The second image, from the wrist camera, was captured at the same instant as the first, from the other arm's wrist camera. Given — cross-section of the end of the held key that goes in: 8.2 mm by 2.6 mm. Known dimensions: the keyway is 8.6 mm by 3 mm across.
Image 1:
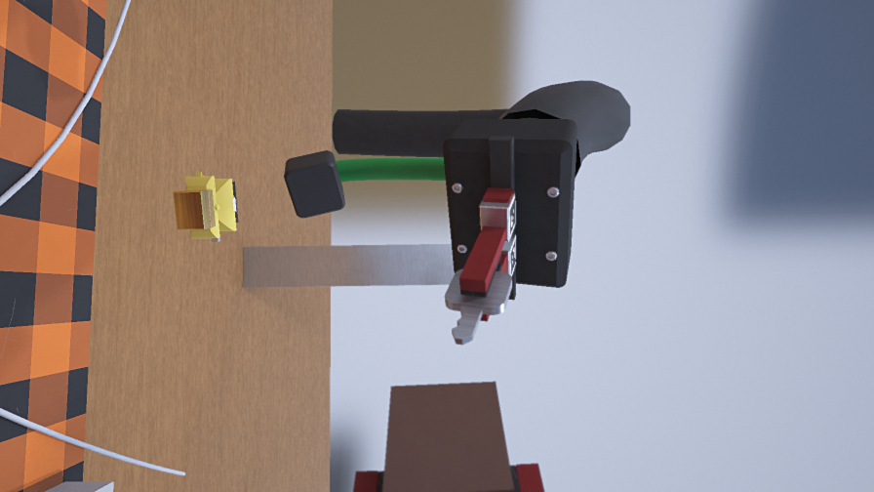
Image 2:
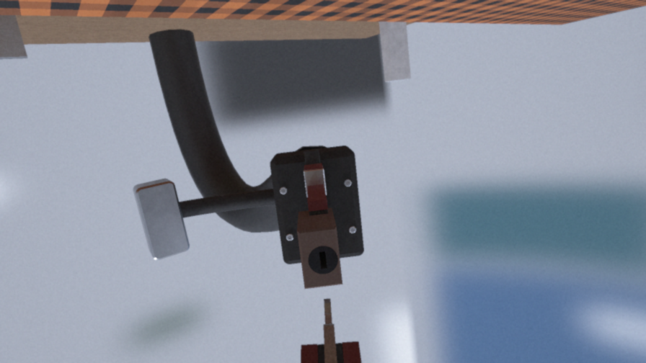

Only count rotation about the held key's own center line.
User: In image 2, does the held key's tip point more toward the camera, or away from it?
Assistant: away
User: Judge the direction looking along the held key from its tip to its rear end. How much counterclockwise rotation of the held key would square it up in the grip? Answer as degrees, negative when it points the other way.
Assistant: 0
